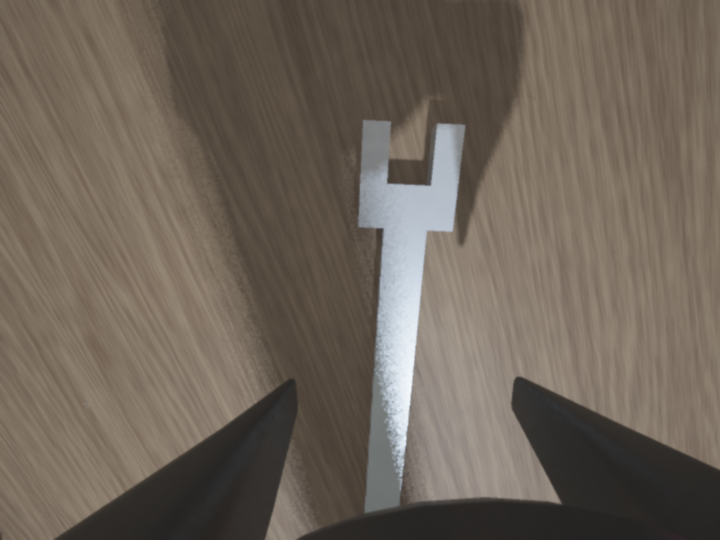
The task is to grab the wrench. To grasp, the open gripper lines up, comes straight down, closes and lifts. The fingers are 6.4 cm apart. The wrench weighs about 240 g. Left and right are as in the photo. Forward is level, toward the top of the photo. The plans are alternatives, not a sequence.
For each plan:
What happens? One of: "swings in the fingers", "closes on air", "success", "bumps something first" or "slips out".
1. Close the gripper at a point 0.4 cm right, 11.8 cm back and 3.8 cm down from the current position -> closes on air
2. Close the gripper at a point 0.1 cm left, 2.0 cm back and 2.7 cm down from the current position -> closes on air
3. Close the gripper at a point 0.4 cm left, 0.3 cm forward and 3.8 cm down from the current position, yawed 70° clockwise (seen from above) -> bumps something first
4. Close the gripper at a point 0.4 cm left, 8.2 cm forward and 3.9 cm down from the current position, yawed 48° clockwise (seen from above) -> bumps something first
